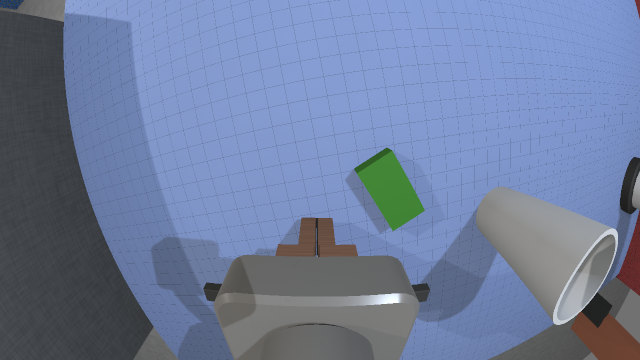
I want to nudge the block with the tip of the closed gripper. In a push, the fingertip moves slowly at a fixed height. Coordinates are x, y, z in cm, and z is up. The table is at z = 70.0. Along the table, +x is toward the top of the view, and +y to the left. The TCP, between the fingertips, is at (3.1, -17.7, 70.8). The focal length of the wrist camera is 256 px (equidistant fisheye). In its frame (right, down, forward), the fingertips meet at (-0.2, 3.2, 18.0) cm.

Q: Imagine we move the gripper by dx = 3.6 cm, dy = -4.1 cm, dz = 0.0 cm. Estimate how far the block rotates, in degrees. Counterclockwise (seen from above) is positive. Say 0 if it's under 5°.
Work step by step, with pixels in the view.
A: The push goes from (316, 225) to (377, 176).
In the view, it goes mostly right.
The center of mass is at (390, 189).
The push's line passes above the center of mass.
Pushing right, above the center of mass, turns it clockwise.
Answer: -39
